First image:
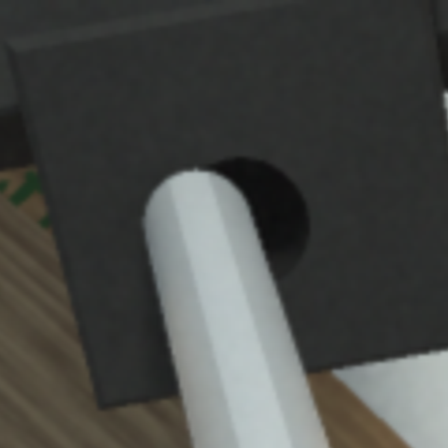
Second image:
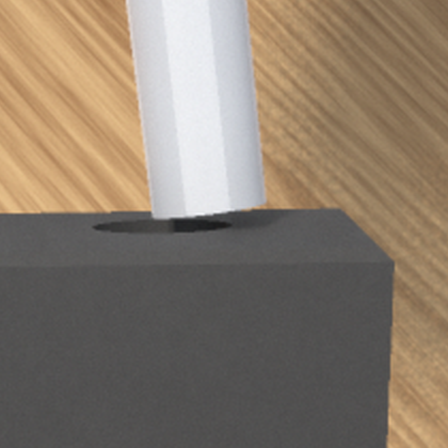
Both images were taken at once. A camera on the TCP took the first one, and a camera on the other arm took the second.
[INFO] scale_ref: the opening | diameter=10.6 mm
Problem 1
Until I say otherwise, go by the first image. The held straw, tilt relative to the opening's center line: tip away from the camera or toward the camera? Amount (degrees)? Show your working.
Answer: If it were straight, the held straw would be seen about 18° from end-on
It's seen about 18° from end-on
Its back end leans 18 - 18 = 0°
=> 0°
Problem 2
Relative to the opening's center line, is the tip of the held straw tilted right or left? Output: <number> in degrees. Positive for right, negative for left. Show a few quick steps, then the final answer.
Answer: Tip at (197, 225)
30 mm back along its center line: (234, 356)
If it were straight, that would be at (188, 360)
The difference has a component of 46.4 px right
At about 14.25 px/mm, that's 46.4 / 14.25 = 3.3 mm
Its back end leans asin(3.3 / 30) = 6° that way, so its tip points left
=> -6
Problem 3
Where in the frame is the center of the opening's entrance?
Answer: (244, 224)
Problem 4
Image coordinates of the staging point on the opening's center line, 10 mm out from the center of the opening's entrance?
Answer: (243, 265)
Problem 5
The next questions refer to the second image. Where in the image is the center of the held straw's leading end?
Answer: (209, 209)
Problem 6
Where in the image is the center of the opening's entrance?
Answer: (162, 226)
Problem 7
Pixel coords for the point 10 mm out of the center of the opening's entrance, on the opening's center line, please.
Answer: (160, 85)
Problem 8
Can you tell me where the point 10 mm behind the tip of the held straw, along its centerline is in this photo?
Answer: (193, 67)
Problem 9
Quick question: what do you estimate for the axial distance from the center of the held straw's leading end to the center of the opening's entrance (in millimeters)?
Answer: 1.2 mm
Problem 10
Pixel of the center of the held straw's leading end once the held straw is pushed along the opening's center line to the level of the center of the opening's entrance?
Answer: (209, 226)
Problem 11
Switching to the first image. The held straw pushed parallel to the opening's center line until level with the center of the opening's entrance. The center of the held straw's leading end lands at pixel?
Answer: (198, 220)
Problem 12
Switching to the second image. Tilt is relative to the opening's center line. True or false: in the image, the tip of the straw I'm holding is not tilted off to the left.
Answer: True
